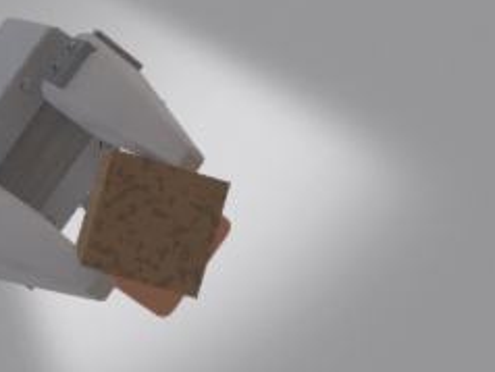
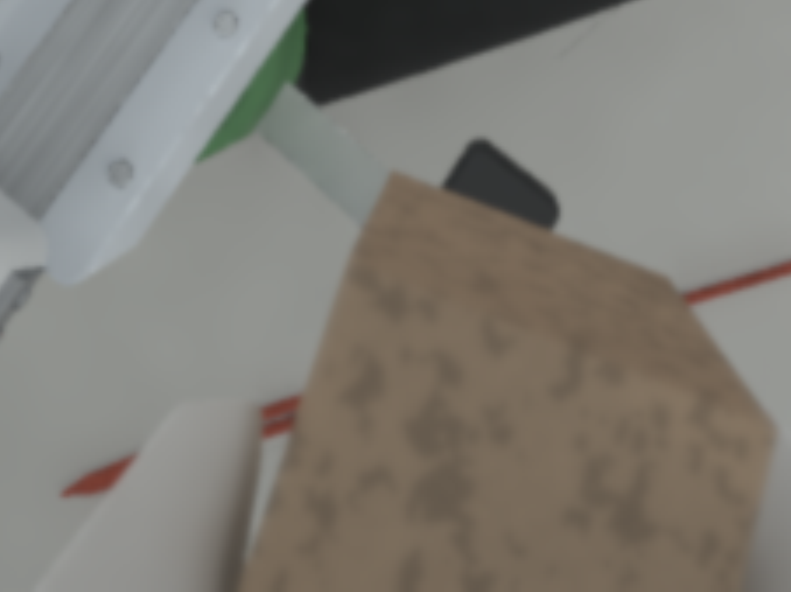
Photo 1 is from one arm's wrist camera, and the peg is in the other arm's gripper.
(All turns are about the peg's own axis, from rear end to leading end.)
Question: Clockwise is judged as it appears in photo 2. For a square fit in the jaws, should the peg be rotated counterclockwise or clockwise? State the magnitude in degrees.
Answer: counterclockwise, 19 degrees
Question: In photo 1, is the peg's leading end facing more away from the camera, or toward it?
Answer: toward
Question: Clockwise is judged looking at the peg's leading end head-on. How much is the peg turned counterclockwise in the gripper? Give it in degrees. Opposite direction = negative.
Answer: 19
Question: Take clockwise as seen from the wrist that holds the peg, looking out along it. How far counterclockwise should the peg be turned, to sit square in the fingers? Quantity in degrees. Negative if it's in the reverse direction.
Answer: 19
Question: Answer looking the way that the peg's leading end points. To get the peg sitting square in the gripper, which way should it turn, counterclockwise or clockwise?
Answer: counterclockwise
